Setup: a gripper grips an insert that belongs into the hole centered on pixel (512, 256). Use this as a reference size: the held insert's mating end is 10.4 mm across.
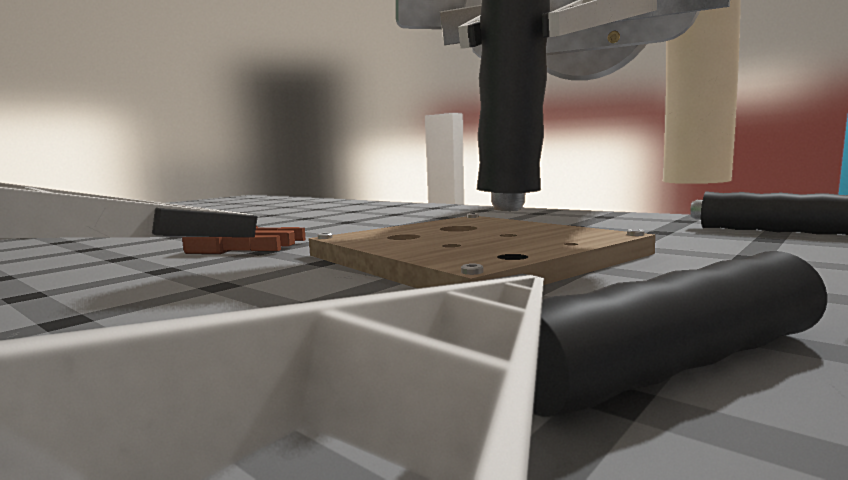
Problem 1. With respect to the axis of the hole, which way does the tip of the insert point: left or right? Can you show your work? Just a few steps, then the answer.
Tip at x=507, y=209
50 mm back along its center line: x=514, y=32
If it were straight, that would be at x=506, y=34
The difference has a component of 7.7 px right
At about 3.59 px/mm, that's 7.7 / 3.59 = 2.1 mm
Its upper end leans asin(2.1 / 50) = 2° that way, so its tip points left
Answer: left

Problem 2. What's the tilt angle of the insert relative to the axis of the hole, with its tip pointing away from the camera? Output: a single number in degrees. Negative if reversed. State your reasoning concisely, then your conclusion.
Tip at x=507, y=209
50 mm back along its center line: x=514, y=32
If it were straight, that would be at x=506, y=34
The difference has a component of 1.7 px towards the camera
At about 0.79 px/mm, that's 1.7 / 0.79 = 2.2 mm
Its upper end leans asin(2.2 / 50) = 3° that way, so its tip points away from the camera
Answer: 3

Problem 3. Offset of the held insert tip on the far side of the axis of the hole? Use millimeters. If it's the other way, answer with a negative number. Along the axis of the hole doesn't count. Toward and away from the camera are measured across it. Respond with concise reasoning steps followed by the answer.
Tip at x=507, y=209, hole at x=512, y=256
Gap along the axis ≈ 18.1 mm
Pushed straight in, it lands at x=508, y=267
Its miss has a component of 10.2 px towards the camera
Scale that way ≈ 0.65 px/mm
Offset = 10.2 / 0.65 = 15.7 mm
Answer: -15.7

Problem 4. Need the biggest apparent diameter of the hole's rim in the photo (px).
32

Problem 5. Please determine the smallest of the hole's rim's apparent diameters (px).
6

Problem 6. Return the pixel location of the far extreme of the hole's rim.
x=512, y=253

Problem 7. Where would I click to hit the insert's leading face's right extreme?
x=521, y=209

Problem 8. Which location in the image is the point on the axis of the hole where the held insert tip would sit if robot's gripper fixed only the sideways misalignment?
x=512, y=203
